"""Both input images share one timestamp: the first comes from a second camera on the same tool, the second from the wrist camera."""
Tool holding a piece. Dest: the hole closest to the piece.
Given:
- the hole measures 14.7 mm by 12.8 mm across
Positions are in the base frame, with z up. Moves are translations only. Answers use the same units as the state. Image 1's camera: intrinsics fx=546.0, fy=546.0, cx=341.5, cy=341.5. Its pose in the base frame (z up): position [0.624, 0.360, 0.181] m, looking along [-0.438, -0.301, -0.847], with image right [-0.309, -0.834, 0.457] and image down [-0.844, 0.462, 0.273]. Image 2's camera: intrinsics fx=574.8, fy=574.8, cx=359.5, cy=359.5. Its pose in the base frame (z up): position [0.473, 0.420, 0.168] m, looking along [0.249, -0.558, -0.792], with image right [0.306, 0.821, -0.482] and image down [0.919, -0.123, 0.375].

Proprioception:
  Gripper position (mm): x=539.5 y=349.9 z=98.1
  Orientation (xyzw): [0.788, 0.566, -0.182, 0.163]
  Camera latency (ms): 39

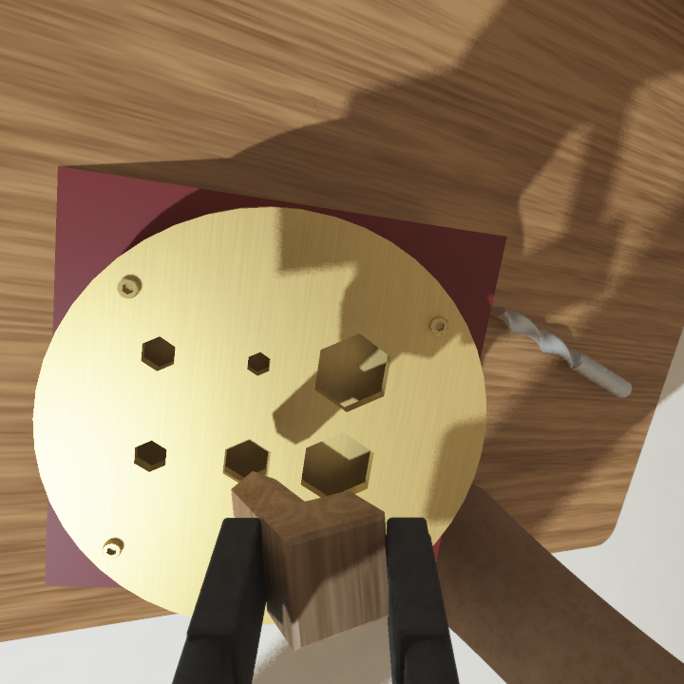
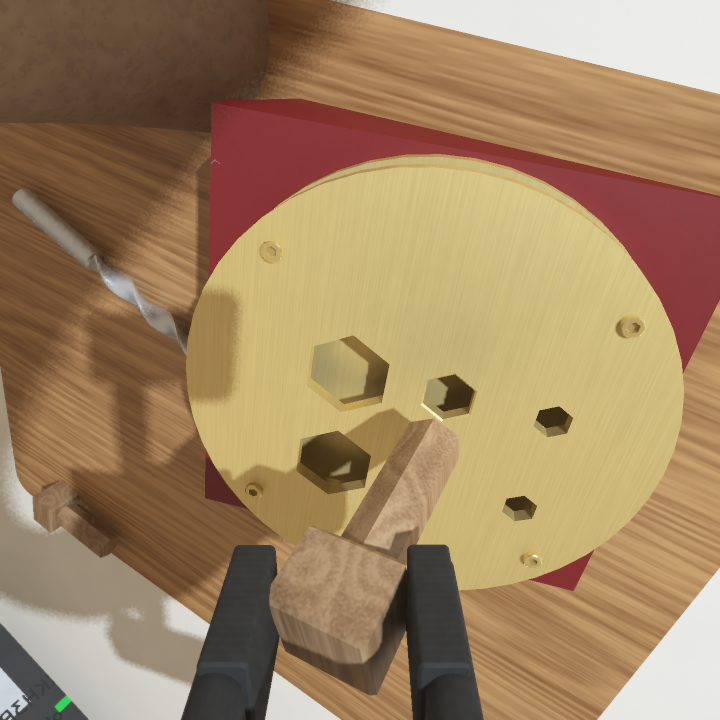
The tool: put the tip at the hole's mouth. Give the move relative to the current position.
x=-2.1 y=-3.5 z=-19.6
